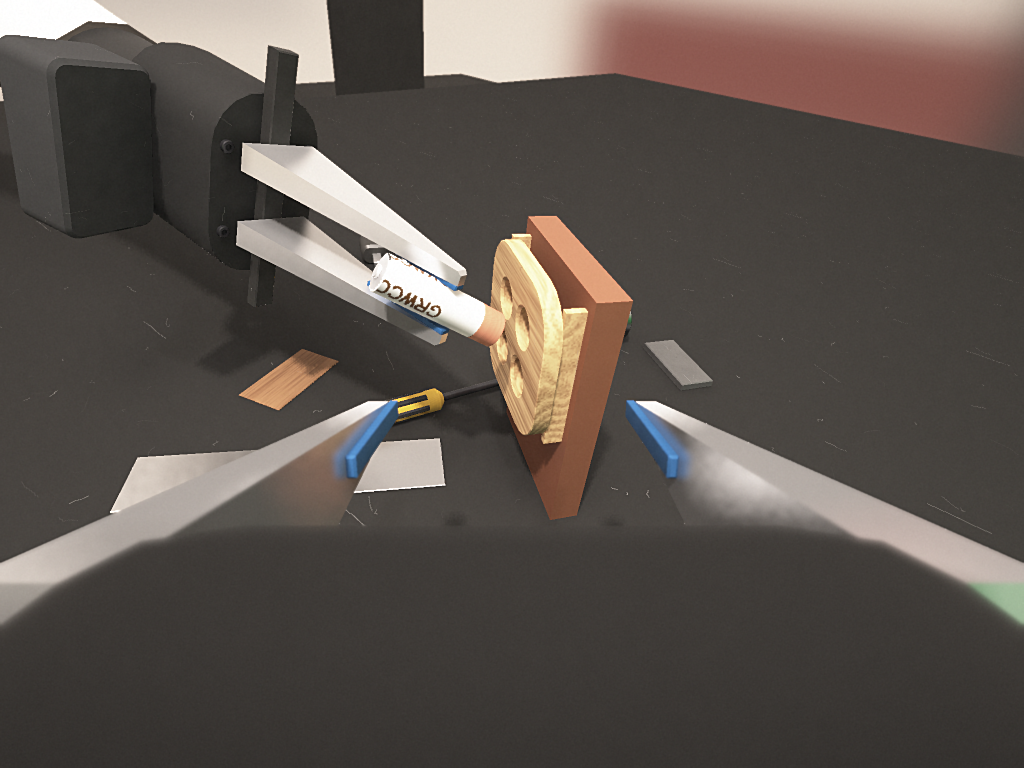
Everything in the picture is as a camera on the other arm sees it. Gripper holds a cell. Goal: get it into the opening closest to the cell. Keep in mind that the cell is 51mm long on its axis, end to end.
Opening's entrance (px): (522, 327)
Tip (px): (494, 329)
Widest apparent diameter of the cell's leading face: 37 px
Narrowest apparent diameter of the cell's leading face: 18 px
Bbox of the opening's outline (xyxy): [516, 307, 528, 348]
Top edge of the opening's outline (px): (520, 307)
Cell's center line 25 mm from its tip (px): (440, 303)
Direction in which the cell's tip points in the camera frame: [0.76, 0.33, 0.55]
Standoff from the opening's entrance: 10.2 mm
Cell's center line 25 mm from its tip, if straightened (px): (430, 334)
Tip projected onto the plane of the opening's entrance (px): (519, 328)
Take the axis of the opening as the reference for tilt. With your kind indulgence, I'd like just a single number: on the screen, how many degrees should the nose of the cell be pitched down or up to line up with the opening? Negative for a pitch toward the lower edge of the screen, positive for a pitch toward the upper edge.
+26°
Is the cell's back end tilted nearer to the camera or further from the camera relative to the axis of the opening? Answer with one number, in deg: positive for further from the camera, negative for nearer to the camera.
-19
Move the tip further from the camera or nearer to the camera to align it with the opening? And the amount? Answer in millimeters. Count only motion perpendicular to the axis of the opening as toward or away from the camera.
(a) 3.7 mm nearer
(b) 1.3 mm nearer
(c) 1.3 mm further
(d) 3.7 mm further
a
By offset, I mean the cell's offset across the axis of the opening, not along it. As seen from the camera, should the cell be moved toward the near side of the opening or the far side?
near
